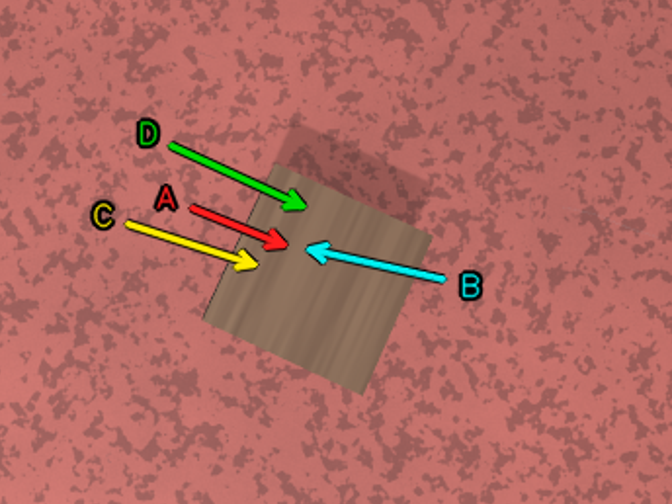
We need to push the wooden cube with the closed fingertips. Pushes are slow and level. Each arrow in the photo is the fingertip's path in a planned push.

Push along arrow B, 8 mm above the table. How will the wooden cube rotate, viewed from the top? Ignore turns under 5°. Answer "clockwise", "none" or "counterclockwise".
counterclockwise
